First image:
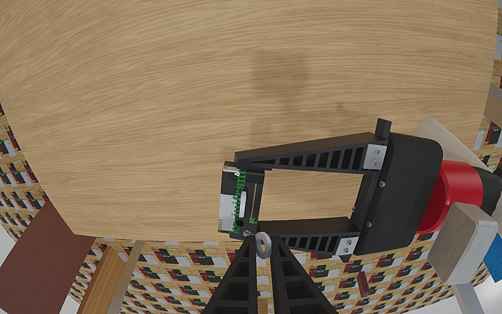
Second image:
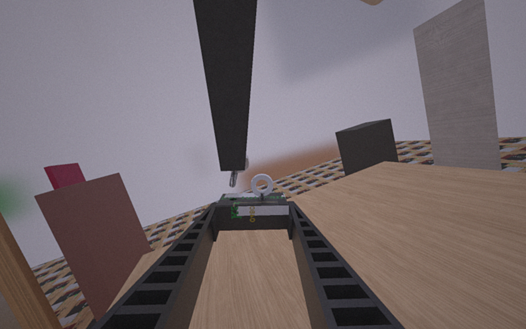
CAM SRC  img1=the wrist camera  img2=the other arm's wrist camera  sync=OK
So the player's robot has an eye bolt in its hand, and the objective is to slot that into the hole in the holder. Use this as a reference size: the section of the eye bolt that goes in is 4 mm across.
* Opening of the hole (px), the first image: (239, 223)
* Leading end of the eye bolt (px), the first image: (245, 233)
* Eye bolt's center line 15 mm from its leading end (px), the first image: (259, 243)
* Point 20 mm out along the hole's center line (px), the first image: (238, 242)
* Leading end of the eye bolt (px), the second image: (232, 185)
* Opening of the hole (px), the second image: (233, 199)
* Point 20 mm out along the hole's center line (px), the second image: (232, 168)
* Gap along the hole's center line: 10.3 mm
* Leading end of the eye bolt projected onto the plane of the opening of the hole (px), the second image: (232, 201)
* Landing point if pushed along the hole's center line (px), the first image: (246, 223)
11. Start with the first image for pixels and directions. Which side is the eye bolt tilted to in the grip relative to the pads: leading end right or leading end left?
Left
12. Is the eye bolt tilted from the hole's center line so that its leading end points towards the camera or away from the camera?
Away
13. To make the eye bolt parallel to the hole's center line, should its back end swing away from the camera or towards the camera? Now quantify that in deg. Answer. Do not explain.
13° away
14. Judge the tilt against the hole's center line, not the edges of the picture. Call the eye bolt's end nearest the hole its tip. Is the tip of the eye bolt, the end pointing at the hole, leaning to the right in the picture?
No
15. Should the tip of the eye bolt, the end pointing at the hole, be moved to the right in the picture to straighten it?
Yes
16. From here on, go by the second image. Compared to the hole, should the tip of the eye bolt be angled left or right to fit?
Right.
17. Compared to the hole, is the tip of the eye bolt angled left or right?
Left.
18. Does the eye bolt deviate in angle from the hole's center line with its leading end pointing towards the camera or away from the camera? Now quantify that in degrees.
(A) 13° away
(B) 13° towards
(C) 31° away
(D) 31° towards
C
